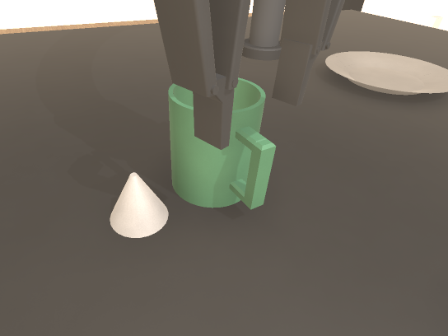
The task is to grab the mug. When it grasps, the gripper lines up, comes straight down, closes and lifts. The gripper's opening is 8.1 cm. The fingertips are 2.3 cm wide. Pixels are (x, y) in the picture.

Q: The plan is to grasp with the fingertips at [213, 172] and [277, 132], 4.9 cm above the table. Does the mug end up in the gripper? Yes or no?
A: Yes
